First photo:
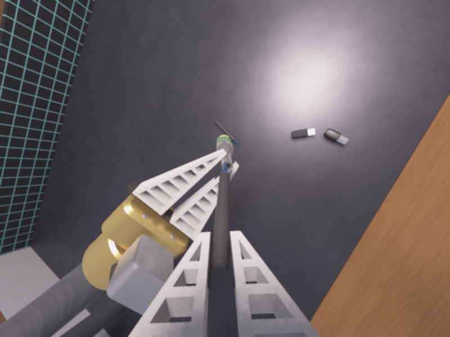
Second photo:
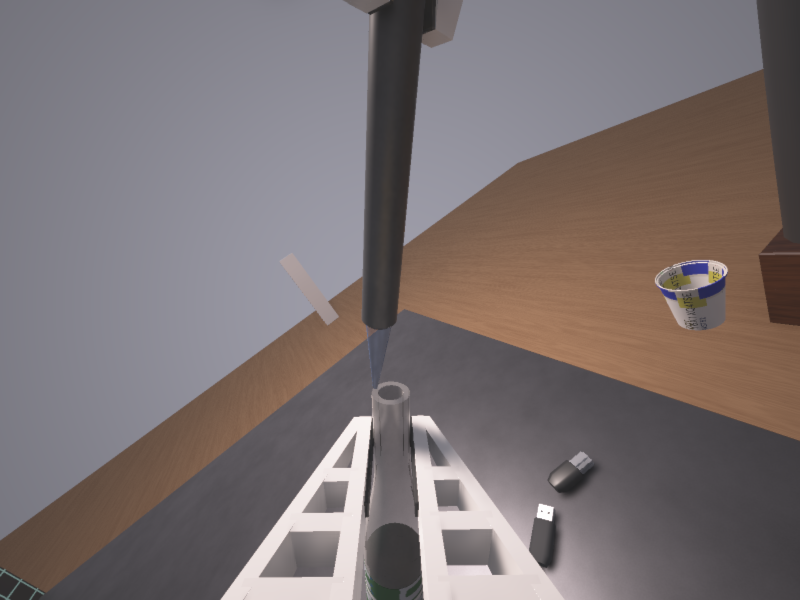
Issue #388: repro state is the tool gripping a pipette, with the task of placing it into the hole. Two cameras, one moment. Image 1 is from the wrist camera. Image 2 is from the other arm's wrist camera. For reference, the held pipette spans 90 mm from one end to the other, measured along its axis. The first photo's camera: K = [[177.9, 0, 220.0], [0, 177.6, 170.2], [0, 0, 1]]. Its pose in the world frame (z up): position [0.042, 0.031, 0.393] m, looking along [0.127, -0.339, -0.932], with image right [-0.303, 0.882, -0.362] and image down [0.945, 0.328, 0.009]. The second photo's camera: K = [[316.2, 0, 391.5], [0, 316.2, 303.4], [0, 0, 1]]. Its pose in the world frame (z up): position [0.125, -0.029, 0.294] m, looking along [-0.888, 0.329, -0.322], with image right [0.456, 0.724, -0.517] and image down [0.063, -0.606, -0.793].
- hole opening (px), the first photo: [227, 166]
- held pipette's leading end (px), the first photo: [225, 162]
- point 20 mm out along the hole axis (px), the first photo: [228, 175]
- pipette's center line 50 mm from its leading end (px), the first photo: [223, 203]
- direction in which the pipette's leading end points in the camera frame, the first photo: [0.05, -0.53, 0.85]
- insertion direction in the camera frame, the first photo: [-0.01, -0.37, 0.93]
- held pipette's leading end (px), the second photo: [375, 387]
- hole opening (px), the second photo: [390, 392]
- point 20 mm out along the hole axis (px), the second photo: [388, 318]
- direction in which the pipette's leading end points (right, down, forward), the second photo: [-0.07, 0.87, 0.49]
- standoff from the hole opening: 0.7 mm
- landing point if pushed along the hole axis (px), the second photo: [375, 389]
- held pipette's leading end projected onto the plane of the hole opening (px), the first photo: [225, 162]

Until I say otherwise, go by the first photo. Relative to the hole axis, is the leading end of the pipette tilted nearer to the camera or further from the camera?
nearer

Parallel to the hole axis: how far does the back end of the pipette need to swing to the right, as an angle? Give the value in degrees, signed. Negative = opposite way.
+5

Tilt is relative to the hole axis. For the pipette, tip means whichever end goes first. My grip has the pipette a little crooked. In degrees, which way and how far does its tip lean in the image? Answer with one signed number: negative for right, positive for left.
-5°

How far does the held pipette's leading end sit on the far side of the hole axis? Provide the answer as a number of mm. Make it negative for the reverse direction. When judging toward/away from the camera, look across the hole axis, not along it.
-3.9

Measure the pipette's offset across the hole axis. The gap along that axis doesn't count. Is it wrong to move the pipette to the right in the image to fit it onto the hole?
No

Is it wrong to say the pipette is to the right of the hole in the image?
Yes

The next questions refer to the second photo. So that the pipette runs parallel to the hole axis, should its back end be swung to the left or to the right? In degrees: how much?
left, 5°

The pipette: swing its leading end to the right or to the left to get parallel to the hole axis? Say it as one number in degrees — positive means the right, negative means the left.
+5
